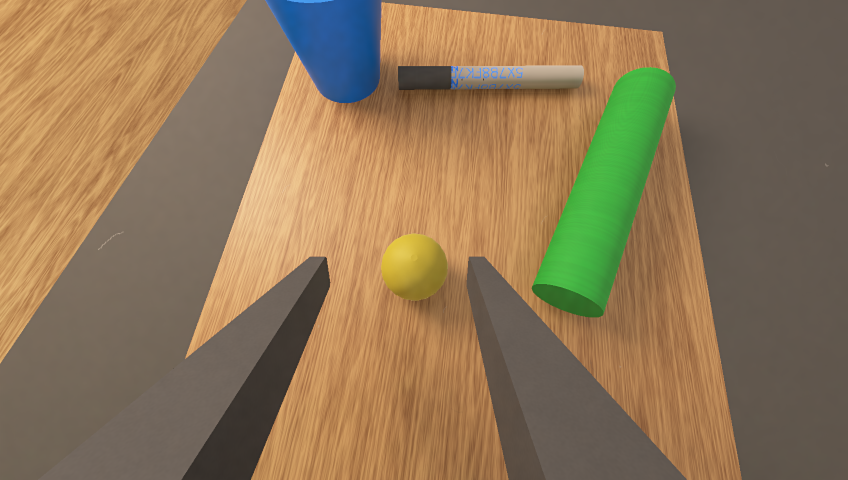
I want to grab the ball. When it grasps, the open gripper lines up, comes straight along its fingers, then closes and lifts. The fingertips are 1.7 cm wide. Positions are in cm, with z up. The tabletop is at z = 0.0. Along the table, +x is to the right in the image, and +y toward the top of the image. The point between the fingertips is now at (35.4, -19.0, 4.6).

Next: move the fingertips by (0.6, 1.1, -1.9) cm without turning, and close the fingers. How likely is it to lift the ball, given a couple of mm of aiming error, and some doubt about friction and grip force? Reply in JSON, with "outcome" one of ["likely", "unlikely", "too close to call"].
{"outcome": "likely"}

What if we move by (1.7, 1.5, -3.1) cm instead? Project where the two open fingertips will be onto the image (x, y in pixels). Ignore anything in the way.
(373, 258) and (486, 258)

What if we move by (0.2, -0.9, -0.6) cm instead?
(333, 291) and (469, 290)

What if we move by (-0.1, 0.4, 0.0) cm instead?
(327, 262) and (464, 262)

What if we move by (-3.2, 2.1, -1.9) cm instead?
(284, 242) and (403, 242)

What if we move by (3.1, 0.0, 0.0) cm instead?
(393, 270) and (531, 270)

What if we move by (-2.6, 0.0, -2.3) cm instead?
(293, 280) and (415, 280)
